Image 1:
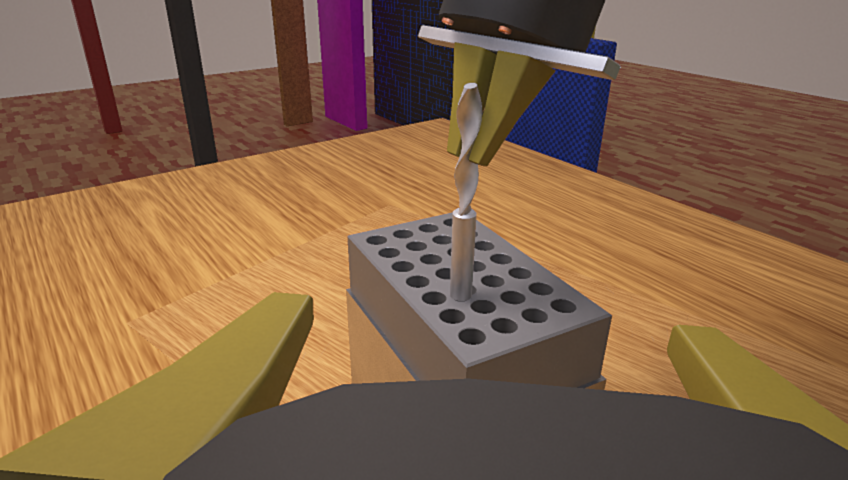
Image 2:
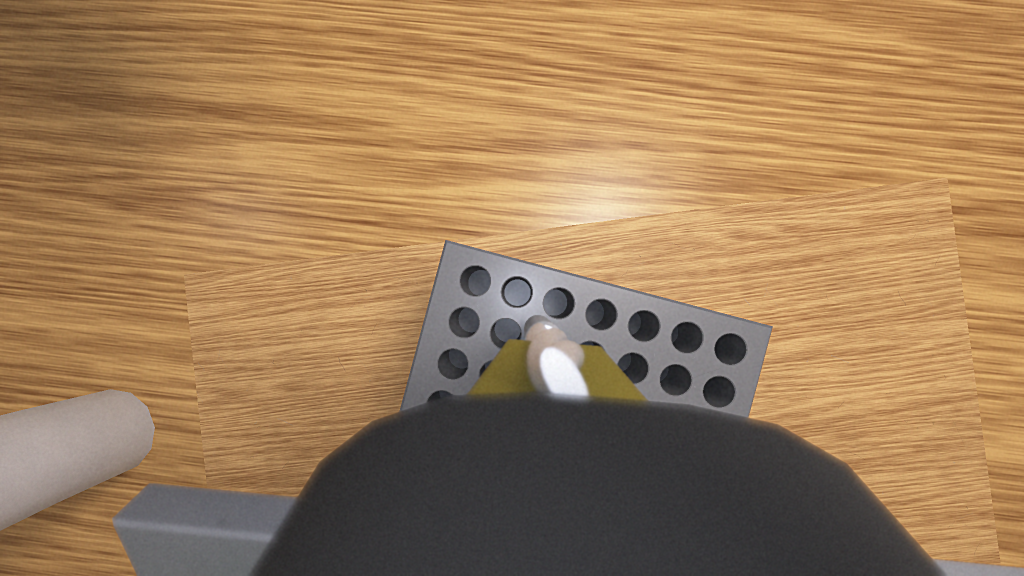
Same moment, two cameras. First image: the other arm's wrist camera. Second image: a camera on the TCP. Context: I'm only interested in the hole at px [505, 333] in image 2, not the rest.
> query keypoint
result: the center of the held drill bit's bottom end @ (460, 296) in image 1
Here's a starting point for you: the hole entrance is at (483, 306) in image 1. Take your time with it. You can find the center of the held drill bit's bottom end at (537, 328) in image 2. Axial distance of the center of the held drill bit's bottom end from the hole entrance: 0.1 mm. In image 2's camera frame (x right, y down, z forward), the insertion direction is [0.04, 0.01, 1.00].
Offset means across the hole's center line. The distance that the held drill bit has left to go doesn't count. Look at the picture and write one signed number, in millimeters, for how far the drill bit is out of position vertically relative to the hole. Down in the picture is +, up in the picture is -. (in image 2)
-2.4 mm
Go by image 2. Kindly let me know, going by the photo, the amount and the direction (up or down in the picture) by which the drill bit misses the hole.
Up, 2.4 mm
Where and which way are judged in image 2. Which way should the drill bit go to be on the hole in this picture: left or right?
left
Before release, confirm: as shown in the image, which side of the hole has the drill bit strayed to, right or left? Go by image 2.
Right
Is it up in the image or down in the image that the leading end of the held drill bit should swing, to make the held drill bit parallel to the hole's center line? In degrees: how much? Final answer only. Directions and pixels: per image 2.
0°
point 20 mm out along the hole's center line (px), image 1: (485, 271)
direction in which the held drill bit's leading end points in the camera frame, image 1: [-0.01, 0.89, 0.46]
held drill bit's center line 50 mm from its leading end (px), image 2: (544, 341)
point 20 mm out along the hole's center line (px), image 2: (503, 338)
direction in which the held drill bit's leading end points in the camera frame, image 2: [0.04, 0.01, 1.00]
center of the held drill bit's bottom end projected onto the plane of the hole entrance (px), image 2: (537, 328)
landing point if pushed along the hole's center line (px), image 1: (460, 297)
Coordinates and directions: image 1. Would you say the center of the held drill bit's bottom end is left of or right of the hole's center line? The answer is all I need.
left
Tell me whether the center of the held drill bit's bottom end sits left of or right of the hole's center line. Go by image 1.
left
